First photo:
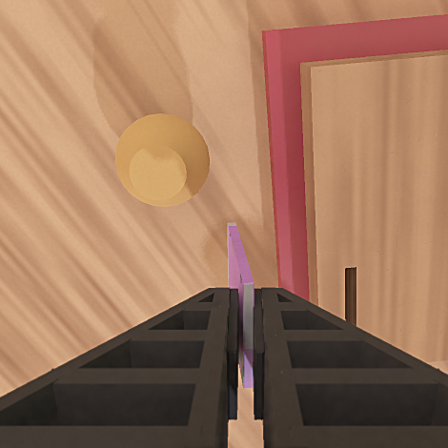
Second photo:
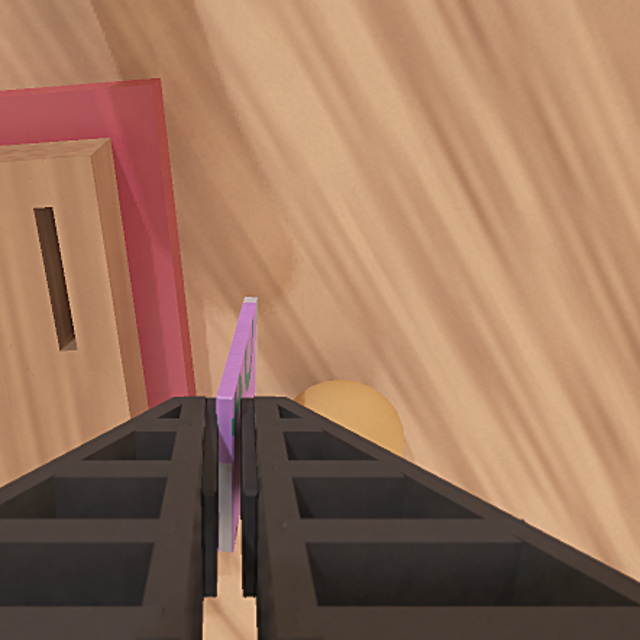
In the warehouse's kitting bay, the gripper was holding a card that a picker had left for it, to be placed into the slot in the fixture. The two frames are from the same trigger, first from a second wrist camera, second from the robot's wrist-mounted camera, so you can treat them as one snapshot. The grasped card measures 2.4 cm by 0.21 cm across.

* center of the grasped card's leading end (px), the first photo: (231, 266)
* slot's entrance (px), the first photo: (350, 309)
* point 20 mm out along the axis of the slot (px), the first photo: (372, 355)
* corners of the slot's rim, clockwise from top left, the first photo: (344, 268), (356, 267), (356, 347), (345, 348)
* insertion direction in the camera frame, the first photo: [-0.05, -0.36, 0.93]
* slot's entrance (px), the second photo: (56, 281)
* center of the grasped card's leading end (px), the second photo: (250, 362)
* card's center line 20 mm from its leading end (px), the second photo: (236, 427)
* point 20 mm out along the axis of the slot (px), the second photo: (17, 333)
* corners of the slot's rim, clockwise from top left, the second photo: (33, 208), (52, 206), (77, 350), (59, 351)
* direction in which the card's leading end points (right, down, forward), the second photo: [0.13, -0.38, 0.92]
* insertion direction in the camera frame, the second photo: [0.05, -0.38, 0.93]
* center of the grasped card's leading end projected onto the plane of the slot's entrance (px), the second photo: (250, 361)
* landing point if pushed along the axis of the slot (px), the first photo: (231, 265)

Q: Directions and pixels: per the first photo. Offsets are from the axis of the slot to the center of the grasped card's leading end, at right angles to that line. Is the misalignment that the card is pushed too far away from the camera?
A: No

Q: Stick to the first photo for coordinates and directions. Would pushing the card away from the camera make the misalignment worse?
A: No

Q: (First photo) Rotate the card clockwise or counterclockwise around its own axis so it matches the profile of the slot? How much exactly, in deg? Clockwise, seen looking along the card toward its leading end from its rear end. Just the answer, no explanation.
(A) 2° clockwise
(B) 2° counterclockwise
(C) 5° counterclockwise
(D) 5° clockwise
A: C

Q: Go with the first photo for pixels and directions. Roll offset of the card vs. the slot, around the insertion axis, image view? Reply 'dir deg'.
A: cw 5

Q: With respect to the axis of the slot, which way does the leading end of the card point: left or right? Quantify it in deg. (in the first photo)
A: left, 4°

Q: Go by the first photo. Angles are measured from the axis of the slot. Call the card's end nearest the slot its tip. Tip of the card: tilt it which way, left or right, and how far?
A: 4° to the right

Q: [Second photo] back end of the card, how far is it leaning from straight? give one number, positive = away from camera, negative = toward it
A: +2°

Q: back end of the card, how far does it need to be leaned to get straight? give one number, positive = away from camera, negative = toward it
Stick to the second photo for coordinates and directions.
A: -2°

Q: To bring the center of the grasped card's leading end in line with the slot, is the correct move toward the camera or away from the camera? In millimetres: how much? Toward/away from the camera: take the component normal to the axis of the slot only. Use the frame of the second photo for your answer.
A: toward, 2.3 mm
